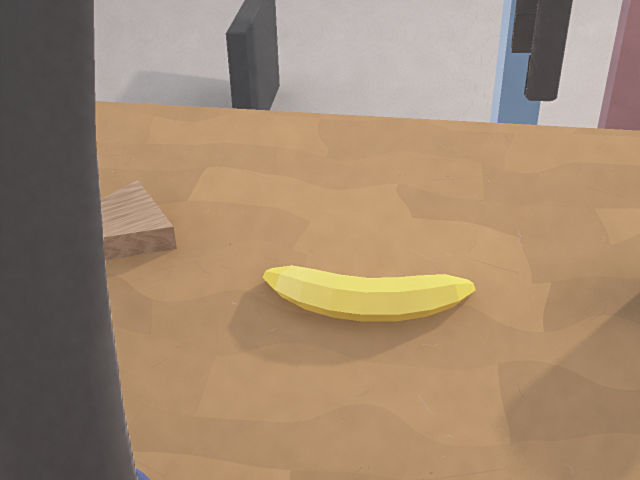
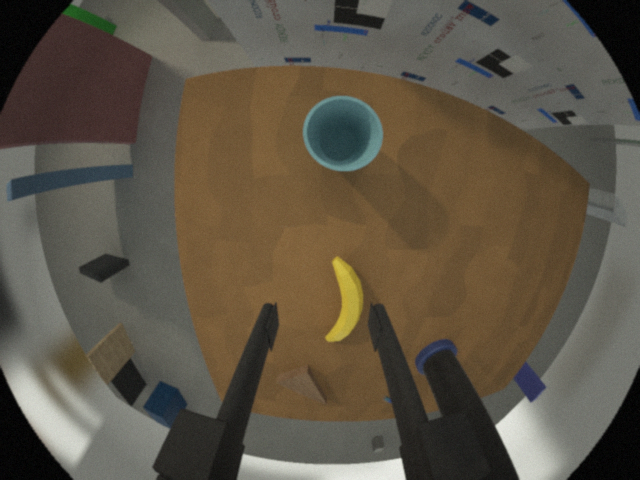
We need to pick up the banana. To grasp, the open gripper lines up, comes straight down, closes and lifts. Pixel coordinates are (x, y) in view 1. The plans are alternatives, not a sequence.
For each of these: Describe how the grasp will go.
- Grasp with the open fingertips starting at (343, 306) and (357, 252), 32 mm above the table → The fingers miss it, and close on air.
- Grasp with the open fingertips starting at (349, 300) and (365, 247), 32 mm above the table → The fingers miss it, and close on air.
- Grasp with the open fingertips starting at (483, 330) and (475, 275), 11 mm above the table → It slips out as the fingers close.
